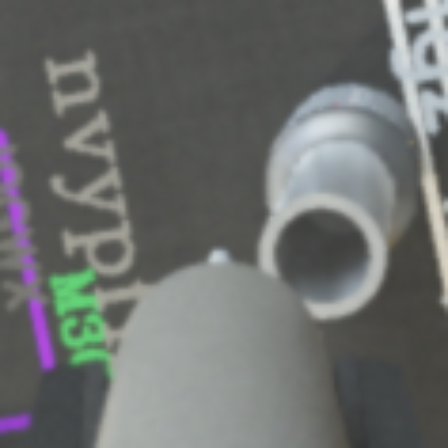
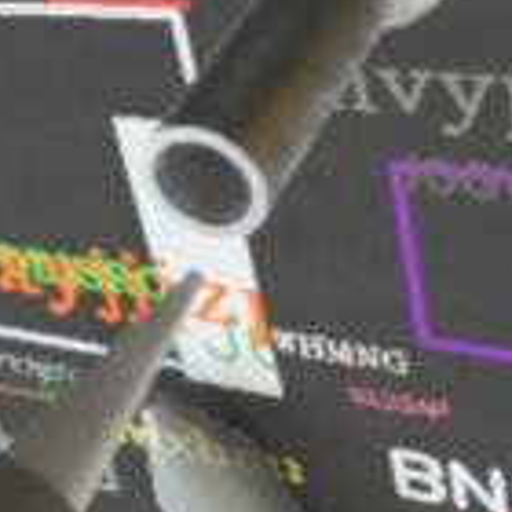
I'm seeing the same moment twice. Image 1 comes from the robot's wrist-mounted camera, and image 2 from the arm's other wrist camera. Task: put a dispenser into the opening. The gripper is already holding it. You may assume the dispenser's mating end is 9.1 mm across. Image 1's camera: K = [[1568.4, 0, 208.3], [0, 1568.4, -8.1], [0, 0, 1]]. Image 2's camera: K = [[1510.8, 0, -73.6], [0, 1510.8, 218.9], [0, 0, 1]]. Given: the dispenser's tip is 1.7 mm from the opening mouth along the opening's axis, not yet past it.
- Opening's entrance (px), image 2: (201, 184)
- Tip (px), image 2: (196, 276)
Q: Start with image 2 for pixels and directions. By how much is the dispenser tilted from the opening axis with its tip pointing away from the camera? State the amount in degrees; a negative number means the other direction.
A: 7.0
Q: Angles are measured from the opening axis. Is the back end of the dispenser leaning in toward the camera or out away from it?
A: toward
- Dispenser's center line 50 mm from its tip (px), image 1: (222, 420)
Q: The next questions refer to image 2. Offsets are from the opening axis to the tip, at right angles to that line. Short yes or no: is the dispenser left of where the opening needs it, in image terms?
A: No
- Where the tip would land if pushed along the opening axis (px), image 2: (203, 264)
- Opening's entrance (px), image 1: (322, 256)
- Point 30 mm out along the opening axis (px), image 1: (298, 334)
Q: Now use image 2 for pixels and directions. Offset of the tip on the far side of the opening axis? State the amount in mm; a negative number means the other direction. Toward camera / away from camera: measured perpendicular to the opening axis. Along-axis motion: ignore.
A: 9
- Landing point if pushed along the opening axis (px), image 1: (222, 254)
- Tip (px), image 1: (220, 258)
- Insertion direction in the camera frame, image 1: [0.14, -0.05, 0.99]
